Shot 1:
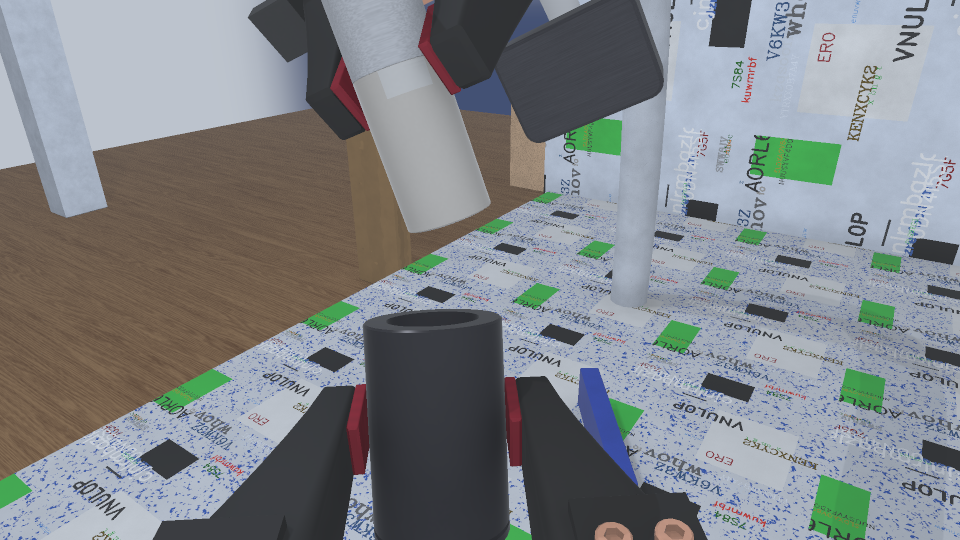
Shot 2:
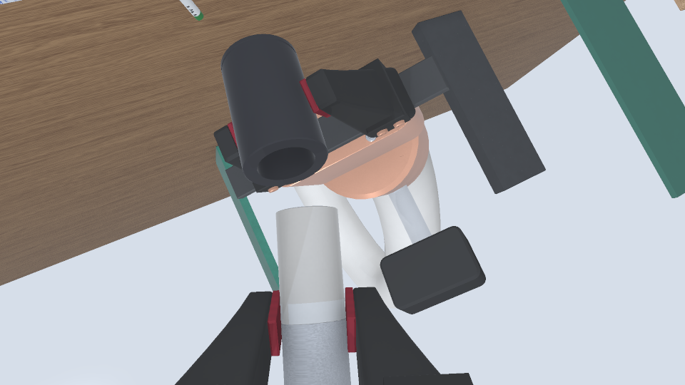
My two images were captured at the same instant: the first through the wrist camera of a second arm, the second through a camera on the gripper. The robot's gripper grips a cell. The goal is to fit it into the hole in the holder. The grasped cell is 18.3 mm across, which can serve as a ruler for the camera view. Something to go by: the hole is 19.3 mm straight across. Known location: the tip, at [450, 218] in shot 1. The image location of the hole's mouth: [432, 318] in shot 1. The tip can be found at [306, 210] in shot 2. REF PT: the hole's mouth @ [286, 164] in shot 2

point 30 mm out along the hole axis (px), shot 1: [425, 171]
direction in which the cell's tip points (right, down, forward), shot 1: [0.32, 0.92, 0.23]
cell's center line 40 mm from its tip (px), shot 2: [315, 352]
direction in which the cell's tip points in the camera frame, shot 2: [-0.08, -0.98, 0.19]
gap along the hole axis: 20.4 mm
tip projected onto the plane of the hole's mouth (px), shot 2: [291, 153]
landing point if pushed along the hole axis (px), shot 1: [454, 314]
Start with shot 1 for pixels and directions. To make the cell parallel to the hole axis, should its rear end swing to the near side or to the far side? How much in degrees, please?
far side, 9°
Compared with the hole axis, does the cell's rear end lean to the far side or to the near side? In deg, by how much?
near side, 9°
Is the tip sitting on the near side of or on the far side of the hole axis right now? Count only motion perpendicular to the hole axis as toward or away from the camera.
far side
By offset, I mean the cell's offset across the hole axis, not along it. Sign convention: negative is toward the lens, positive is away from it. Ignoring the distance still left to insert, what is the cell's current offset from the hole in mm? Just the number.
3.9
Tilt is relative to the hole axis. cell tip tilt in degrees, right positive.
17
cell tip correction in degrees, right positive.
-17
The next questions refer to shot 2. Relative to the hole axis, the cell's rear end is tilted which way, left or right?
left
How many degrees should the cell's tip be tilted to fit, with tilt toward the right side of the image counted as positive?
-11°
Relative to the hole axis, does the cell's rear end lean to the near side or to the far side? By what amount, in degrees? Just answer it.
far side, 16°
